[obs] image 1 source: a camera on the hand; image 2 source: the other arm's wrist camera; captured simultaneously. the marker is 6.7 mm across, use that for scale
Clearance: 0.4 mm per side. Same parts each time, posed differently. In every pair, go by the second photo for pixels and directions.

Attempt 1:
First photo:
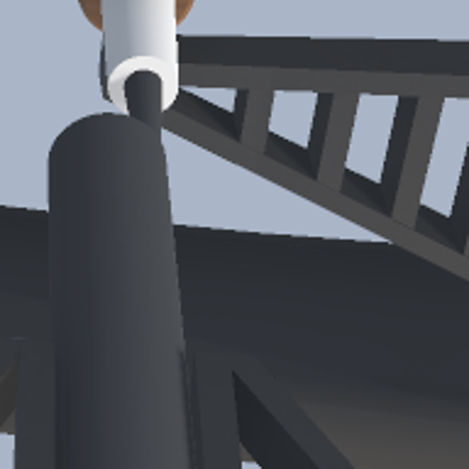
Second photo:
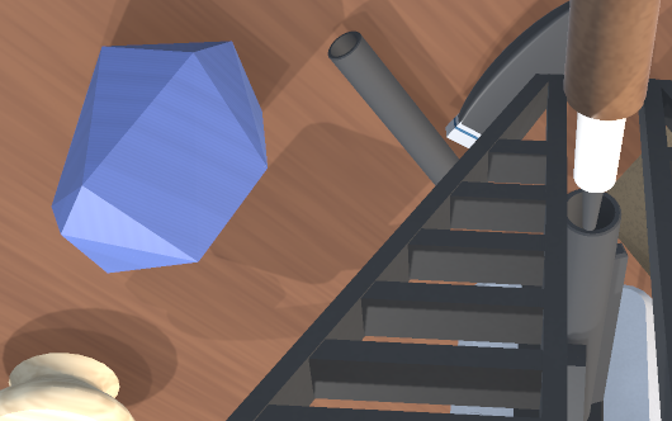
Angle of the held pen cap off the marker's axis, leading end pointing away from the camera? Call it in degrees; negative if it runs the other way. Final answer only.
0
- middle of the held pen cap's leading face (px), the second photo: (590, 210)
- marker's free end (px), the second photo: (589, 225)
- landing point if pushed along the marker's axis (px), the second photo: (590, 208)

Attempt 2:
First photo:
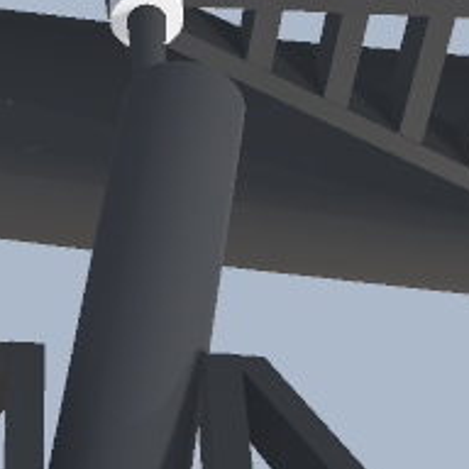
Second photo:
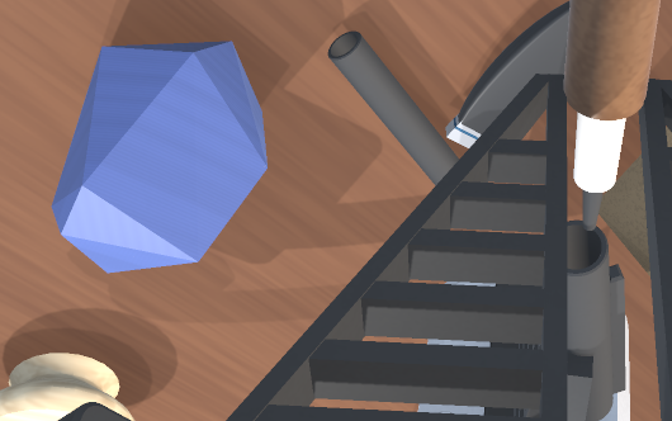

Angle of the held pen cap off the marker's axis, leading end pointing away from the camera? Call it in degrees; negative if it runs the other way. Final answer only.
-9
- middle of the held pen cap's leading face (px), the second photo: (576, 246)
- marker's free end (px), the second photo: (589, 225)
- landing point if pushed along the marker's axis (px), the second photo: (577, 238)

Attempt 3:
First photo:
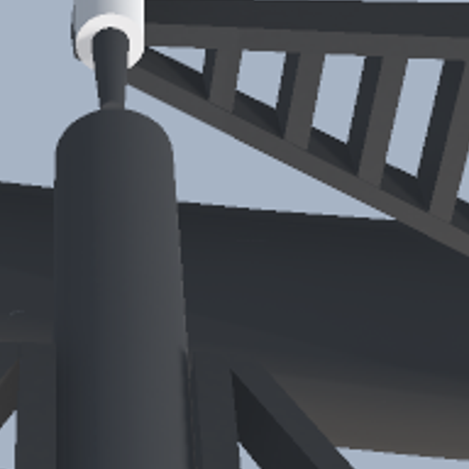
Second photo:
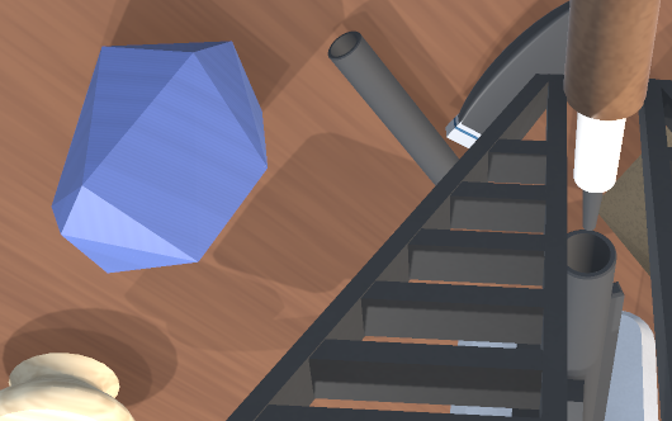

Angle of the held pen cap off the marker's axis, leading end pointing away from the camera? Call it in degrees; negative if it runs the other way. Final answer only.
0
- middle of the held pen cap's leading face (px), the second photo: (585, 252)
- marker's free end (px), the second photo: (589, 225)
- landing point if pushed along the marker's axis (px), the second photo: (589, 225)

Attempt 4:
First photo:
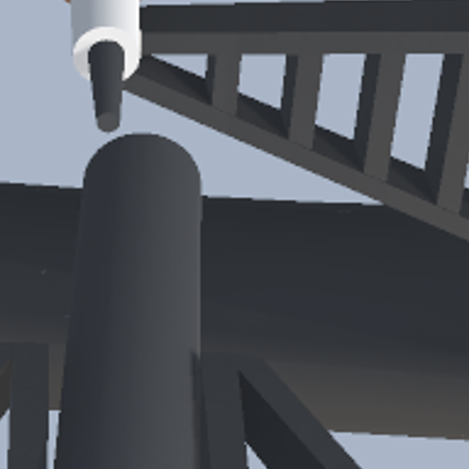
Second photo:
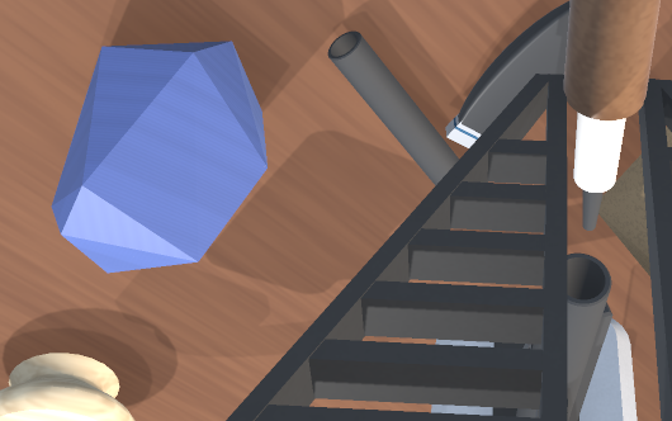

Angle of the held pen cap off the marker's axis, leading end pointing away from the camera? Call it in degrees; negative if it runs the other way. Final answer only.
-3
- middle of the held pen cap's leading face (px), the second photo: (581, 278)
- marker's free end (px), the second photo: (589, 225)
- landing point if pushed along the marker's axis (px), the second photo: (585, 238)

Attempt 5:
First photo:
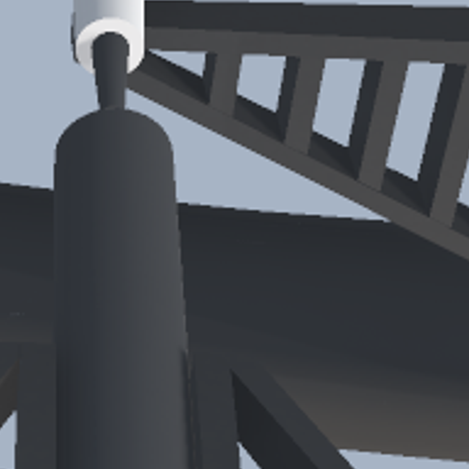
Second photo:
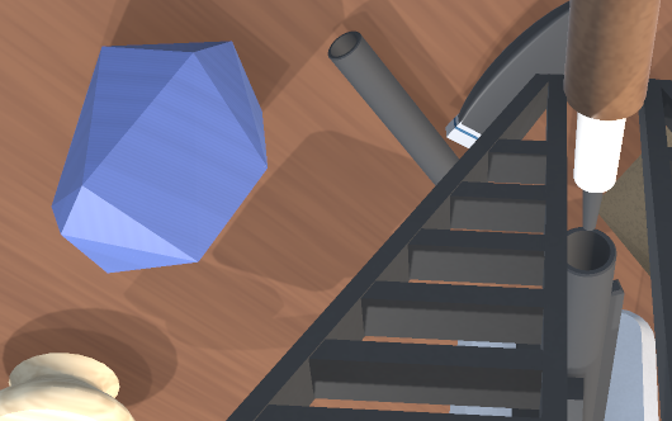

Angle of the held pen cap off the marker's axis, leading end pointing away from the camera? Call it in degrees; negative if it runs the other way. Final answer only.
0
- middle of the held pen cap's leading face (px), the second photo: (585, 250)
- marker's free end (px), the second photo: (589, 225)
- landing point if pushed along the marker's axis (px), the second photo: (588, 225)
